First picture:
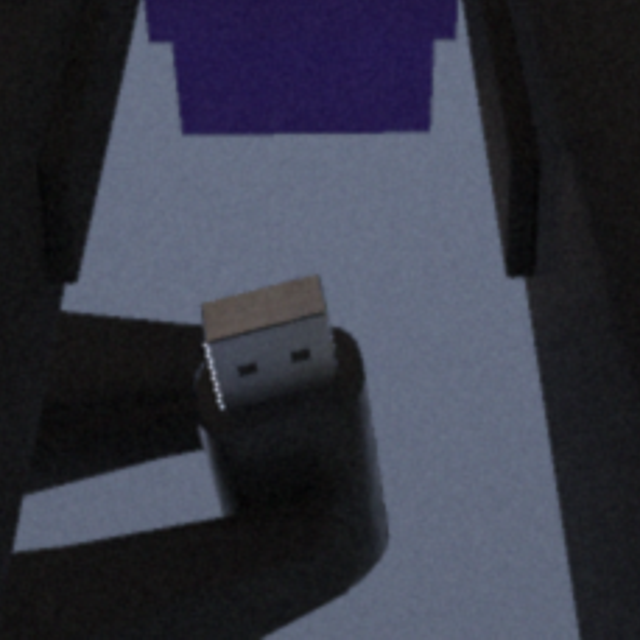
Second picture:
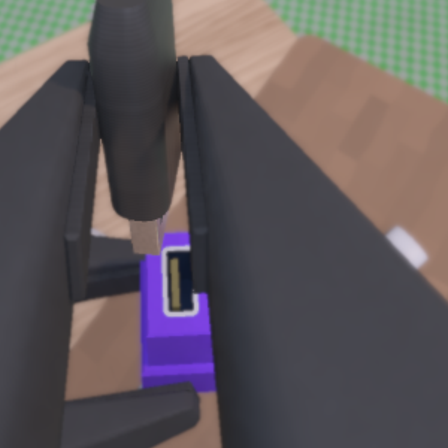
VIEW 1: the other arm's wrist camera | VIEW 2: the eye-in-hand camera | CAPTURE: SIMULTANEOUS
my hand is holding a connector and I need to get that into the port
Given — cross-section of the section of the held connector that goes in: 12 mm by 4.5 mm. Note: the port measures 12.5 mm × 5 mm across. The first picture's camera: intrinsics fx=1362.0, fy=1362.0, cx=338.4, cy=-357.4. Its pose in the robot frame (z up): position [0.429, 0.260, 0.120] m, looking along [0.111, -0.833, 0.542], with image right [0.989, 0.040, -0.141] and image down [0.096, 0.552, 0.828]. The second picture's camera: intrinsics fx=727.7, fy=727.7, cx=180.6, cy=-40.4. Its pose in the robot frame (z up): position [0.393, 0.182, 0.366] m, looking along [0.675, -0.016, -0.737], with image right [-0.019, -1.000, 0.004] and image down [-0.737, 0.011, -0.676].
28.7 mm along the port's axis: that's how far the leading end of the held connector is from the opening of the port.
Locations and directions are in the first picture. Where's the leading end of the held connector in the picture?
(263, 306)

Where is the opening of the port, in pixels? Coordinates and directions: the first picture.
(307, 72)

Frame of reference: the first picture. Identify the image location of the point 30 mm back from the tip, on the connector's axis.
(297, 472)

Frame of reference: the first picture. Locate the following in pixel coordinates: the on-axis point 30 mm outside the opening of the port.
(312, 270)

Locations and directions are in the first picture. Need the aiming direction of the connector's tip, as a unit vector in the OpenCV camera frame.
[-0.10, -0.85, -0.52]

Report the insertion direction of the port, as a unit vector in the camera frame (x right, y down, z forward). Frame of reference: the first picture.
[-0.01, -0.83, -0.55]

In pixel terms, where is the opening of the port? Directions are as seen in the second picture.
(179, 280)

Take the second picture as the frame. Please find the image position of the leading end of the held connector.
(153, 223)

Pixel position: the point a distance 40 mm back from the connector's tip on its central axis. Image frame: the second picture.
(133, 39)

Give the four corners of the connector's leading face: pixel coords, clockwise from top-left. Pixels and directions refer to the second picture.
(146, 192), (172, 195), (160, 256), (132, 253)

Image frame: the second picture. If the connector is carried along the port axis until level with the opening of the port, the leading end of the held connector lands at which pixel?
(157, 305)

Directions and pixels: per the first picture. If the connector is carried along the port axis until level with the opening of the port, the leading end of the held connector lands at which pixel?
(250, 116)

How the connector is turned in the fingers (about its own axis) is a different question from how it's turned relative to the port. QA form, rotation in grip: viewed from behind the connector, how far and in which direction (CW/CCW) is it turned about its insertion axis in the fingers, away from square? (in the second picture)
12° CW

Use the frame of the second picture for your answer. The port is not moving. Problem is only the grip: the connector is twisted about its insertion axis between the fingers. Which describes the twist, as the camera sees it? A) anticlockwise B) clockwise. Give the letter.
B

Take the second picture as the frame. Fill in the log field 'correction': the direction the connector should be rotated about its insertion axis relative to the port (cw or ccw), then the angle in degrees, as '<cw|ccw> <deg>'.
ccw 11

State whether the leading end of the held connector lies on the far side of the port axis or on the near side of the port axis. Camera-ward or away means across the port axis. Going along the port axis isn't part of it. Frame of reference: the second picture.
near side

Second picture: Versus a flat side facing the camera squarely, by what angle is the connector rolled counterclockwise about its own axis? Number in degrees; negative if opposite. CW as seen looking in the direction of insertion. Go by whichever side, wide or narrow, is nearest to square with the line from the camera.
-16

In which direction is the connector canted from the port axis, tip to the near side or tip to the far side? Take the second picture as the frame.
near side

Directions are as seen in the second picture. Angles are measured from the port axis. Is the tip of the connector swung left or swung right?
It's swung right.

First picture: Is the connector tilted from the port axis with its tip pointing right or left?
left

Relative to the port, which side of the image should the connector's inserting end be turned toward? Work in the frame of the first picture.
Right
